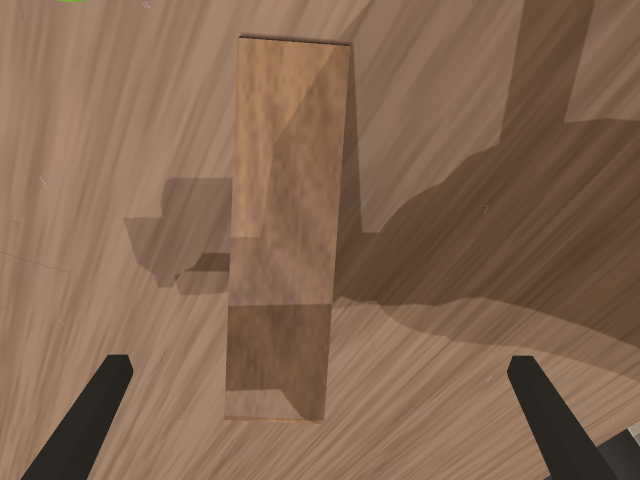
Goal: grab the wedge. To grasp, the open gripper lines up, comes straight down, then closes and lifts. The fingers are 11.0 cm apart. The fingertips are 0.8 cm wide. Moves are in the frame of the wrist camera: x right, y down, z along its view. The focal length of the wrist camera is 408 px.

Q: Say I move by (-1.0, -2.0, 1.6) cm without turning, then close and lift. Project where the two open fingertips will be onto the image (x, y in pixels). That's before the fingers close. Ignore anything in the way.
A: (121, 287) and (455, 288)

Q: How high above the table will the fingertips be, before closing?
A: 0.8 cm

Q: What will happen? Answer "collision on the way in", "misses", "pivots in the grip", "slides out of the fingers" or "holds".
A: holds
